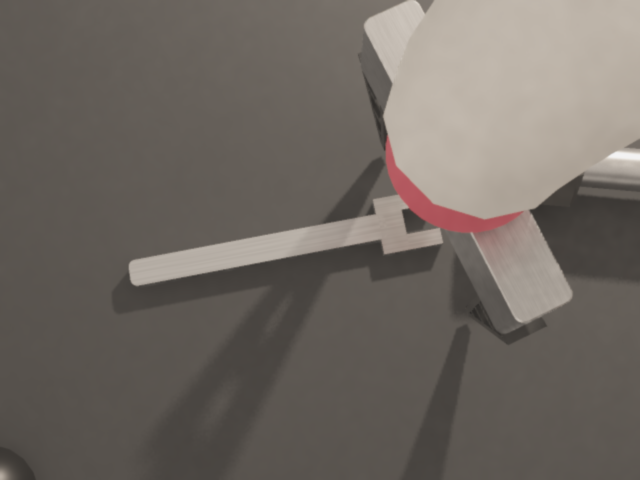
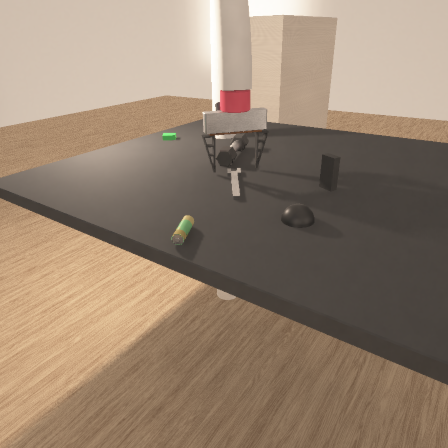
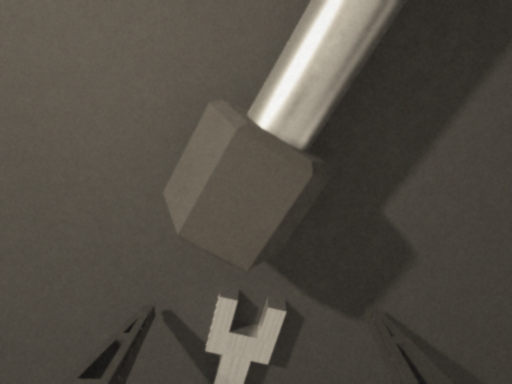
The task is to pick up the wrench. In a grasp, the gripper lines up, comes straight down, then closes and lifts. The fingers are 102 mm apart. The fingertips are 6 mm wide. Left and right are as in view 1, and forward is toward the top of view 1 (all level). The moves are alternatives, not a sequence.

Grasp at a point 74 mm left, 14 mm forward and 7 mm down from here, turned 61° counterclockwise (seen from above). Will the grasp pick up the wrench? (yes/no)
no

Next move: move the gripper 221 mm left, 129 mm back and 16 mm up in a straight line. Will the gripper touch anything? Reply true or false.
false

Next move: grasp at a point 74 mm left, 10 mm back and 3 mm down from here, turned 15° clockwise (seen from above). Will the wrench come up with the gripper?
Yes.

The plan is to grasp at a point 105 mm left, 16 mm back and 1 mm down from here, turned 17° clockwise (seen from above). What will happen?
It's held firmly, and lifts cleanly.

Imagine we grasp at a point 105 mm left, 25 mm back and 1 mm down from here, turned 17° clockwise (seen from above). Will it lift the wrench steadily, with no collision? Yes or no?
Yes

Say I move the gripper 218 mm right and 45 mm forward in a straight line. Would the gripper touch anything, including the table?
Yes

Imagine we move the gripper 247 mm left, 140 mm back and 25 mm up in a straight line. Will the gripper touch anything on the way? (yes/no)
no

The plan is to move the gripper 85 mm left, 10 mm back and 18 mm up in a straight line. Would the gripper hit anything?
No

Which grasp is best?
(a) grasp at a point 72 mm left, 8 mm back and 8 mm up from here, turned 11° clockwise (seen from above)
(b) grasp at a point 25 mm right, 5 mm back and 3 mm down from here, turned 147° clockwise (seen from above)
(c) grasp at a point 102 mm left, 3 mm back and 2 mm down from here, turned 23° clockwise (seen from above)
(c)

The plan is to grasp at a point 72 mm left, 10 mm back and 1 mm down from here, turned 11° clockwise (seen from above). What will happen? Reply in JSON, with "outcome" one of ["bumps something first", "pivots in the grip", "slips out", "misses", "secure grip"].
{"outcome": "secure grip"}

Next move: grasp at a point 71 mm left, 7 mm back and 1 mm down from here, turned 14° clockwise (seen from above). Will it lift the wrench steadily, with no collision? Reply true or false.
true
